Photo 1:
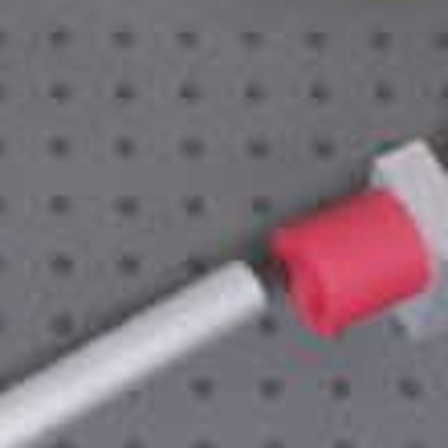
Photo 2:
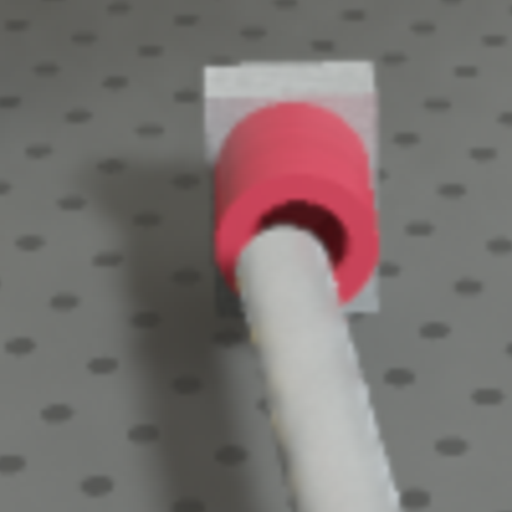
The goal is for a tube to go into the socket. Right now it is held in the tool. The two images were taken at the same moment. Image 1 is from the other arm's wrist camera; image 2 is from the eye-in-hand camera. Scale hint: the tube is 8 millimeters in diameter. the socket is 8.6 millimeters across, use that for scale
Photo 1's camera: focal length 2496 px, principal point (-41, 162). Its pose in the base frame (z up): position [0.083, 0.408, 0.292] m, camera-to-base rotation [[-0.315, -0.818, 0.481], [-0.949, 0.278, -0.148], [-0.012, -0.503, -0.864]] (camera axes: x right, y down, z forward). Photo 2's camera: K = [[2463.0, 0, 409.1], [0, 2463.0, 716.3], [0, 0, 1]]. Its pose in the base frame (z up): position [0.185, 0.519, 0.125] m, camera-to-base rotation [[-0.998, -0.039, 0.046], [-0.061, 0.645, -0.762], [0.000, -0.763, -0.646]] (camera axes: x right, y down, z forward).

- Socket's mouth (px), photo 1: (303, 282)
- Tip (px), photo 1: (248, 288)
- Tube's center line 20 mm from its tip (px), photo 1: (113, 366)
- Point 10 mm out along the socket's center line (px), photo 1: (232, 314)
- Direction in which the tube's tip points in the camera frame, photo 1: [0.85, -0.46, 0.25]
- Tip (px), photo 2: (282, 269)
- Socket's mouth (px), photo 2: (297, 247)
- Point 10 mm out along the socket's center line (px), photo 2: (302, 305)
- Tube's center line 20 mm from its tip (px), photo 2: (315, 394)
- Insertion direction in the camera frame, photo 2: [-0.07, -0.64, 0.76]
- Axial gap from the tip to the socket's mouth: 7.1 mm
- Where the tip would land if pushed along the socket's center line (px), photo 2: (279, 228)
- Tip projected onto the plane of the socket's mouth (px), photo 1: (298, 265)
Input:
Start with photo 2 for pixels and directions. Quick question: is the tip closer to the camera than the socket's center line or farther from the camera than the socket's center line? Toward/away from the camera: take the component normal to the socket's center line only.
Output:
Closer
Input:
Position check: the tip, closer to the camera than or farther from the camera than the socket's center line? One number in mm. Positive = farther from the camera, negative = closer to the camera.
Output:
-2.0
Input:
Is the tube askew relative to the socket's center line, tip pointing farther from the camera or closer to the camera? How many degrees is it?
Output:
0°
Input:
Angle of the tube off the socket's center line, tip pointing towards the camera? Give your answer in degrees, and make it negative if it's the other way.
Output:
0
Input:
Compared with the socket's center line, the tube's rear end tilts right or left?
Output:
Right
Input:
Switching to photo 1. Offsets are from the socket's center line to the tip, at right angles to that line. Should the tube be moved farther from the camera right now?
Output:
Yes
